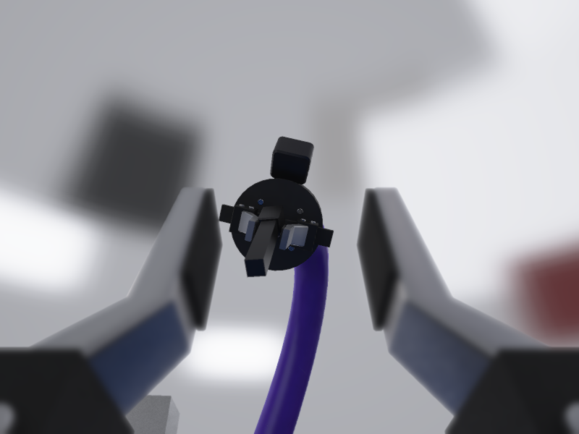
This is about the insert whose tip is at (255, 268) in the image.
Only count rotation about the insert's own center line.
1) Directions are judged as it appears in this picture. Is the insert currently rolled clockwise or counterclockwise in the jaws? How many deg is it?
18° counterclockwise
